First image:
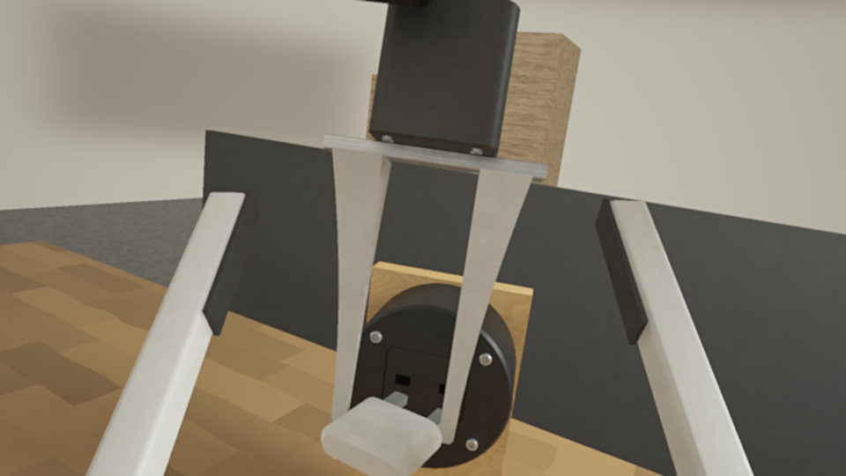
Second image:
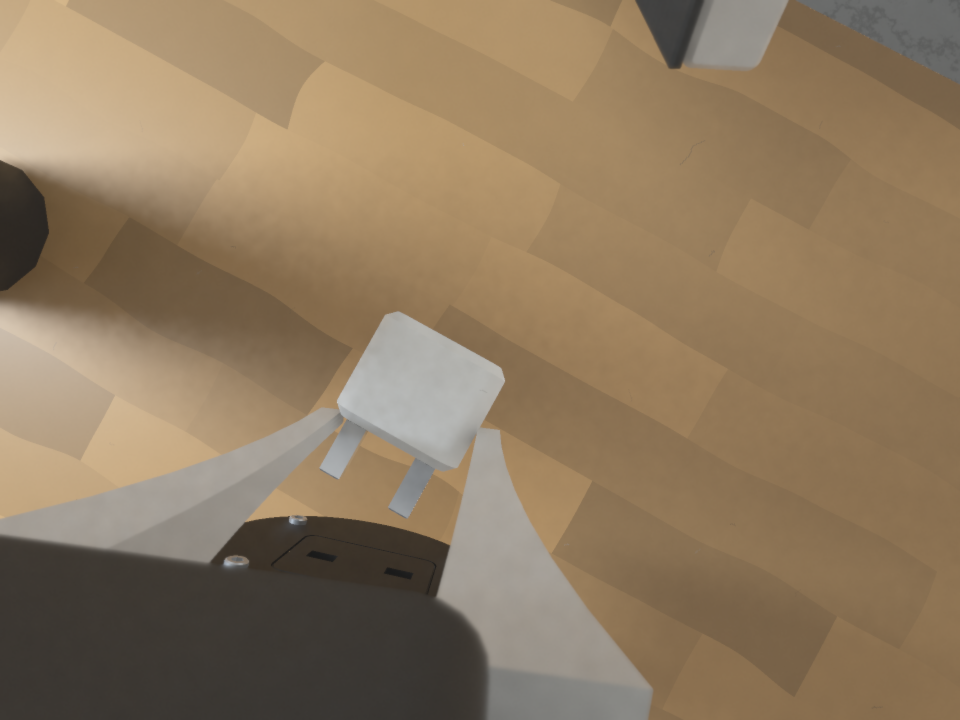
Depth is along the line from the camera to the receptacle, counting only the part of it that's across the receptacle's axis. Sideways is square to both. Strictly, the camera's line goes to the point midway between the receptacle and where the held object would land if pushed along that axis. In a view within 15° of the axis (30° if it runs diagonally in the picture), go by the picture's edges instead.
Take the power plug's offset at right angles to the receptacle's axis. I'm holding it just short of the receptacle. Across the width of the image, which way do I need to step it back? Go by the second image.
To the right.
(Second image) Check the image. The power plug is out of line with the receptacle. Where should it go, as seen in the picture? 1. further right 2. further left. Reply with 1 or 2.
1
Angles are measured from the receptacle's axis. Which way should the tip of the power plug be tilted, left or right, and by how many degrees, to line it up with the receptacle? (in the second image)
Right, 17 degrees
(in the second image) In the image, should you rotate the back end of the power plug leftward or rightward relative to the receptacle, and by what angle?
Leftward, 17°
